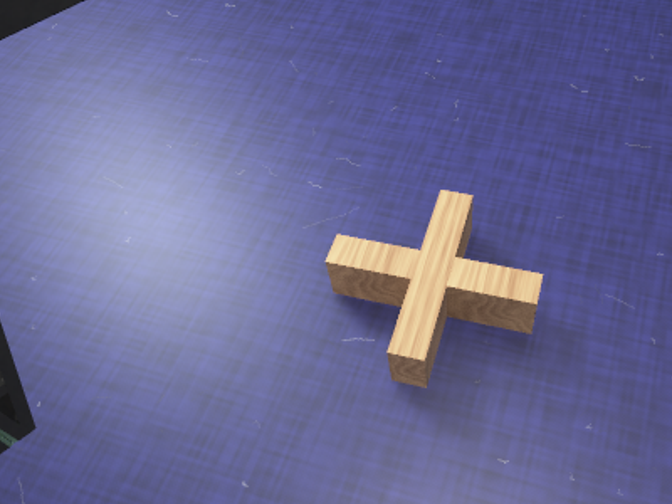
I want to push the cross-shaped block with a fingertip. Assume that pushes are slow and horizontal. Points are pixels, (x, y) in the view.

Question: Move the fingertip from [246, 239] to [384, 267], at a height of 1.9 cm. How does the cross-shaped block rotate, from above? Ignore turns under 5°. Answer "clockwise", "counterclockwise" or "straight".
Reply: straight

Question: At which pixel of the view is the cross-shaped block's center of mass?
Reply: [433, 283]

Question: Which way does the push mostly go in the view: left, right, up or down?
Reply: right
